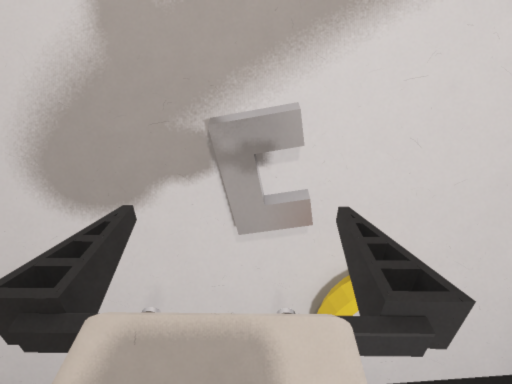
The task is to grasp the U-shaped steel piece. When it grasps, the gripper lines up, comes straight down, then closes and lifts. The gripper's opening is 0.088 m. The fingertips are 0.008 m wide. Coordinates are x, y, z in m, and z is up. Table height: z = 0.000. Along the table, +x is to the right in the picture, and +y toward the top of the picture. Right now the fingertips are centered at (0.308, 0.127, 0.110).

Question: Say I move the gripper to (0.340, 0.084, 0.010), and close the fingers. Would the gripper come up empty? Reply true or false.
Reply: true

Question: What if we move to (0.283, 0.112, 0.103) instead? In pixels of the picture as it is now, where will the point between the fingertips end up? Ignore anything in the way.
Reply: (184, 229)

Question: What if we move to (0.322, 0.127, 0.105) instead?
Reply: (266, 207)

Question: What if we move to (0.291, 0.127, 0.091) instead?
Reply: (202, 189)

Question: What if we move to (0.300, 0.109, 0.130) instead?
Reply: (214, 278)

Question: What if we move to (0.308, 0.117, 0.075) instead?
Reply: (240, 189)

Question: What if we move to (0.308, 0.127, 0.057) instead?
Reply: (241, 158)

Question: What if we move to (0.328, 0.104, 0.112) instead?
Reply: (279, 255)
